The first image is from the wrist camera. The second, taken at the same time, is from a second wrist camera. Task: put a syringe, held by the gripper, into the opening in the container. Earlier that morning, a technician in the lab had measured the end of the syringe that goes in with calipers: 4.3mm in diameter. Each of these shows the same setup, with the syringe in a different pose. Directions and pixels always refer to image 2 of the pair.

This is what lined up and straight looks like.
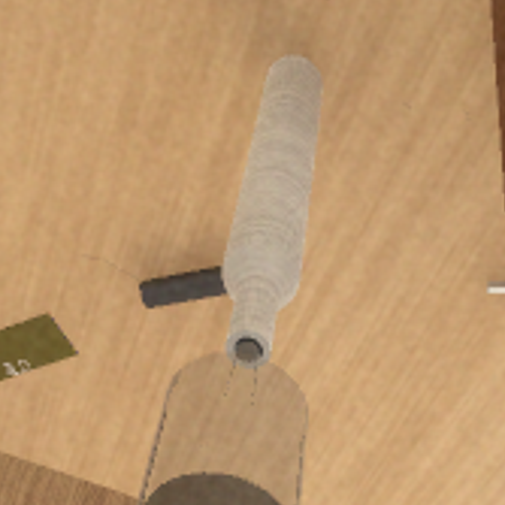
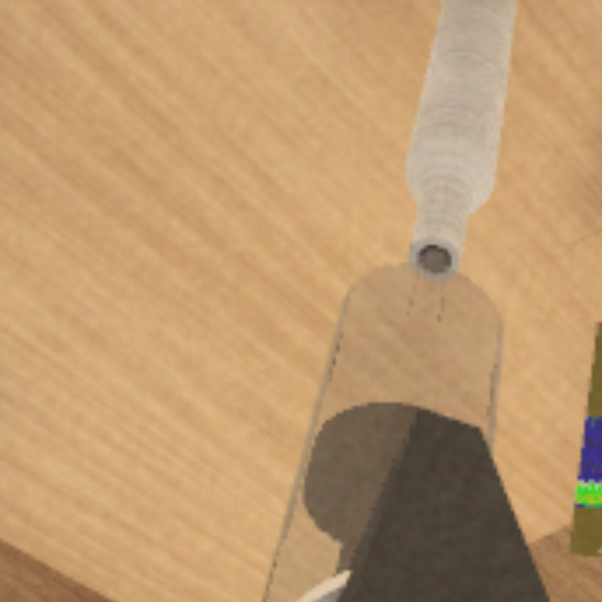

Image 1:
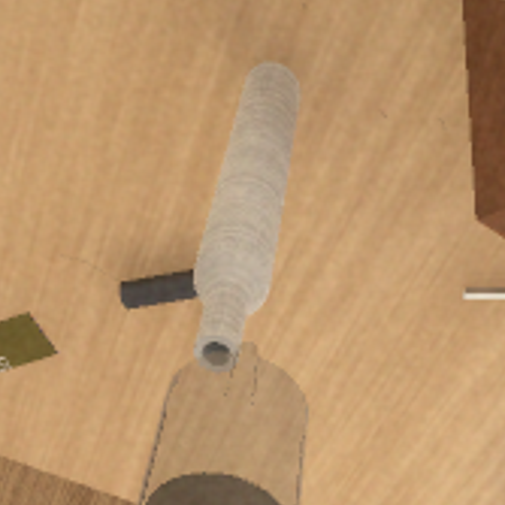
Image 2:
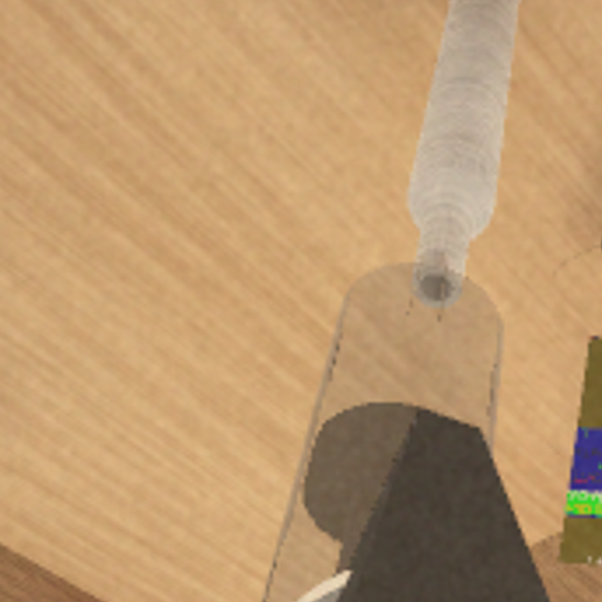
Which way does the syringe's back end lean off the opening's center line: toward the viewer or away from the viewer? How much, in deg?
0°
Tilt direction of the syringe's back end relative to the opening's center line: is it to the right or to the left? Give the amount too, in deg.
0°
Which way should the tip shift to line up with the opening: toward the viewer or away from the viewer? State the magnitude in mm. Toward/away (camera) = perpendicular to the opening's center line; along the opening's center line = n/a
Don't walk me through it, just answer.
5.8 mm away
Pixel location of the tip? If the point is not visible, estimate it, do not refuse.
[434, 260]
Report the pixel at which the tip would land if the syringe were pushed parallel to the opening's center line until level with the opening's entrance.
[435, 252]

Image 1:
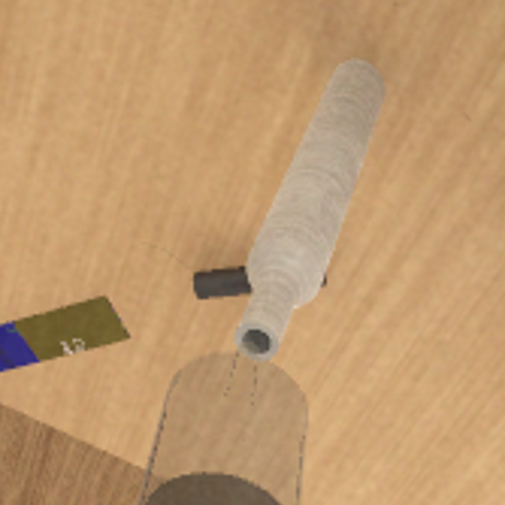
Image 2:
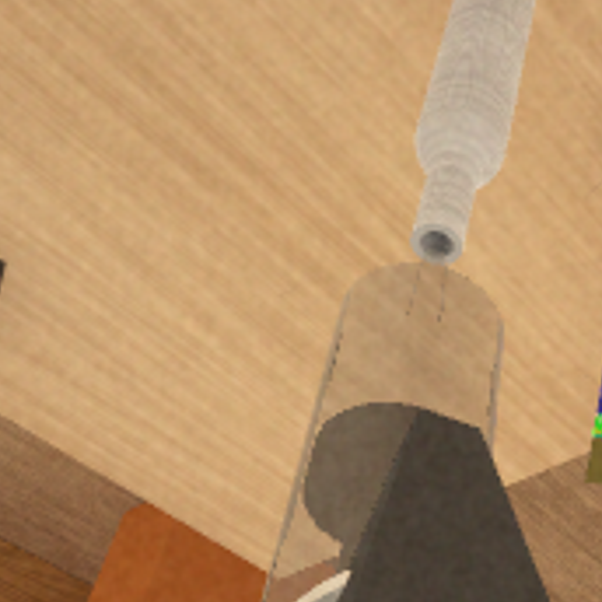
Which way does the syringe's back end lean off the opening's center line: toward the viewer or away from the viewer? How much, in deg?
7° toward
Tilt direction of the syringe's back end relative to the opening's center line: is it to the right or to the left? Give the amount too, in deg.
2° right
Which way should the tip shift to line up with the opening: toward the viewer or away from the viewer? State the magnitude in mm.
1.0 mm toward
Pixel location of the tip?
[434, 260]
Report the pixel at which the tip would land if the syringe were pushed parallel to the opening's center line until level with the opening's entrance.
[436, 250]

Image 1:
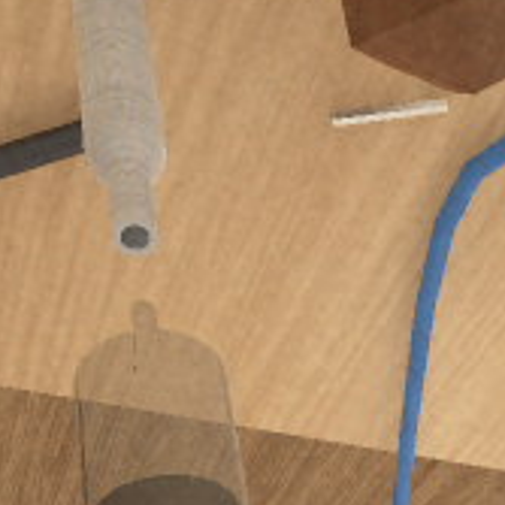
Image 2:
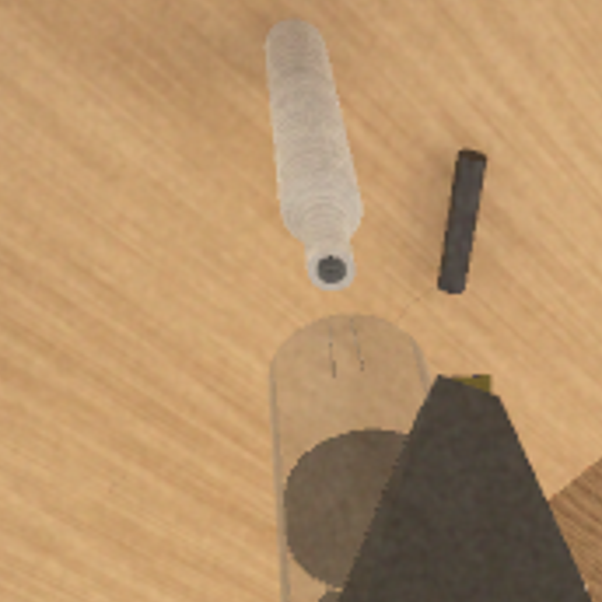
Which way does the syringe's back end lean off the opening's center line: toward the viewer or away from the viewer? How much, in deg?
0°
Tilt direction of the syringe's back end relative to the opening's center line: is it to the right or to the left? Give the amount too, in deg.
0°
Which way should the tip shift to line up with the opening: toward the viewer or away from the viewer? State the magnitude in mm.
0.1 mm toward
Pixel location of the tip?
[340, 324]
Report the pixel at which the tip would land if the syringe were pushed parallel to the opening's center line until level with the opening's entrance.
[331, 270]
